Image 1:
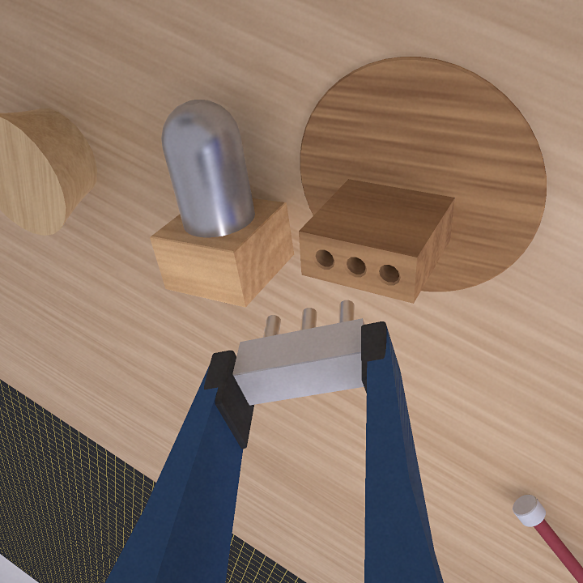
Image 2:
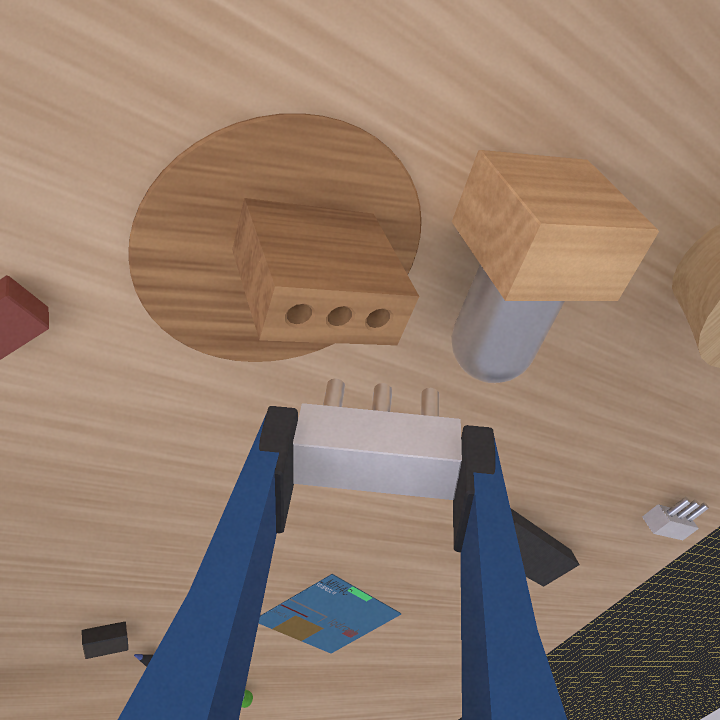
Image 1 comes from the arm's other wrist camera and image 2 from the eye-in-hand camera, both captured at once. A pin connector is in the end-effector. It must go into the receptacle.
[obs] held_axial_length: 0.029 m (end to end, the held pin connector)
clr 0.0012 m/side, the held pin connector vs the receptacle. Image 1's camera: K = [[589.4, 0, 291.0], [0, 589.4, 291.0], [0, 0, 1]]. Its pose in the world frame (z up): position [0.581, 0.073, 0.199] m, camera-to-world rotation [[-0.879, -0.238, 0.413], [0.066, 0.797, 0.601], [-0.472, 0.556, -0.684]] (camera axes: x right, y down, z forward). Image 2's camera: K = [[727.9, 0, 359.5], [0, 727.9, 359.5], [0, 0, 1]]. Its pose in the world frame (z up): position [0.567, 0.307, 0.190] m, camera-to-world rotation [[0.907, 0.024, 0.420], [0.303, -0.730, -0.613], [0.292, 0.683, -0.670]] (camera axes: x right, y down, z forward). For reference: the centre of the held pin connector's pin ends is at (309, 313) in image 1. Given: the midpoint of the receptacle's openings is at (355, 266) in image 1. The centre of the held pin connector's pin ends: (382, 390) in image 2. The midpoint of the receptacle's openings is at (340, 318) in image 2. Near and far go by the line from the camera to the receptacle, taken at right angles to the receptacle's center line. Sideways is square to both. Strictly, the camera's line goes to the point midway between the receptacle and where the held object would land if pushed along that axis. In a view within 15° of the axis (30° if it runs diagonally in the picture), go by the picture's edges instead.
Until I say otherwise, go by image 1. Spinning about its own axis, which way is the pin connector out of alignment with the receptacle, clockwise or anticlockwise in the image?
It's out anticlockwise.
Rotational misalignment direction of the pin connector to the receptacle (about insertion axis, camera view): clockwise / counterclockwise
counterclockwise
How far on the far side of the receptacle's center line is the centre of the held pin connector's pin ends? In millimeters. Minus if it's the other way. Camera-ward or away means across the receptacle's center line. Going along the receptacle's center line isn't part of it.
2
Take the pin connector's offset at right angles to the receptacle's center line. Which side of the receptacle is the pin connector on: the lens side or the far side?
the far side
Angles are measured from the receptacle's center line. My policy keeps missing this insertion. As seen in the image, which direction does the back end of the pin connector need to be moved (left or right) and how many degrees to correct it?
Left, 20 degrees
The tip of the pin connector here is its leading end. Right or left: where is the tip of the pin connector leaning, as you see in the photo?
left
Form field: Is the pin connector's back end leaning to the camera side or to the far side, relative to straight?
The back end leans 12° to the camera side.
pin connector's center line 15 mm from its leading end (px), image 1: (306, 346)
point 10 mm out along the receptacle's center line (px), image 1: (343, 282)
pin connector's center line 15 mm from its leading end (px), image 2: (379, 430)
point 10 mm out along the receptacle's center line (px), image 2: (350, 341)
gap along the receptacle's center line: 29 mm
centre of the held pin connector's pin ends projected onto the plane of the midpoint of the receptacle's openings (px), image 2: (351, 317)
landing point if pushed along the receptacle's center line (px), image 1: (346, 265)
